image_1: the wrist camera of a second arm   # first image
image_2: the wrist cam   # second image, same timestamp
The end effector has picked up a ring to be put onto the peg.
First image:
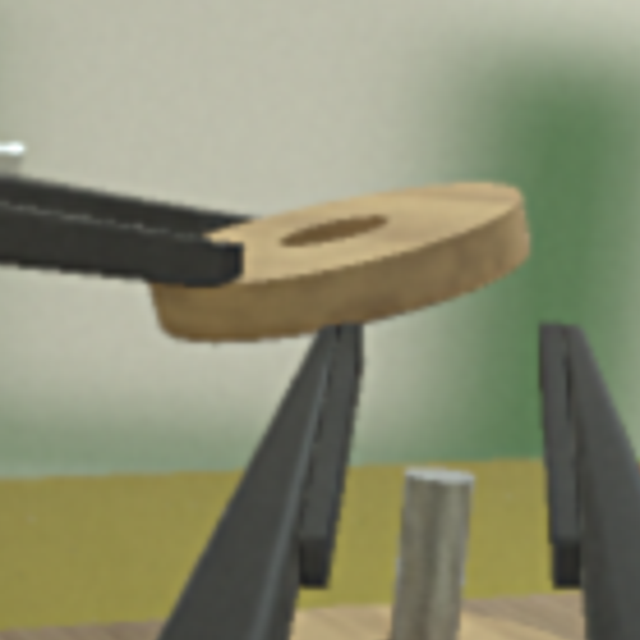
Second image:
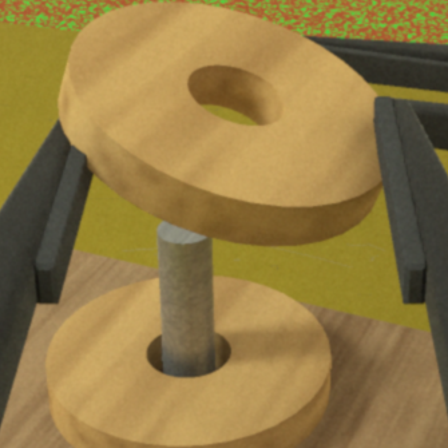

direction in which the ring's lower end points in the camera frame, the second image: [-0.29, 0.79, 0.54]
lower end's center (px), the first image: (345, 285)
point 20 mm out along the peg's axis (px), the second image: (180, 101)
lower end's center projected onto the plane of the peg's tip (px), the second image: (225, 271)
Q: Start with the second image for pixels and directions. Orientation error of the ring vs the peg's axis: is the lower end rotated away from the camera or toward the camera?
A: away
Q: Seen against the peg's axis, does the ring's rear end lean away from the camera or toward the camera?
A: toward
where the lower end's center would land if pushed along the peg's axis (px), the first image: (329, 462)
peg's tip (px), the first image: (439, 474)
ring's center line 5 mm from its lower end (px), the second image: (233, 103)
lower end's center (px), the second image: (222, 134)
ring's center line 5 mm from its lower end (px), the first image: (336, 242)
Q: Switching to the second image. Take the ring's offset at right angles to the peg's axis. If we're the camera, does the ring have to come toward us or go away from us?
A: away from us
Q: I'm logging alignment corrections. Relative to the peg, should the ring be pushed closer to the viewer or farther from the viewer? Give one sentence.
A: It should be pushed farther from the viewer.
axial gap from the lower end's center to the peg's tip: 20 mm
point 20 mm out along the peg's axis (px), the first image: (456, 299)
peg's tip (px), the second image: (184, 229)
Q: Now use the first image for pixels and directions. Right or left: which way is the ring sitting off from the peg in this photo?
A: left
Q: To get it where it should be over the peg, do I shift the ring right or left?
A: right
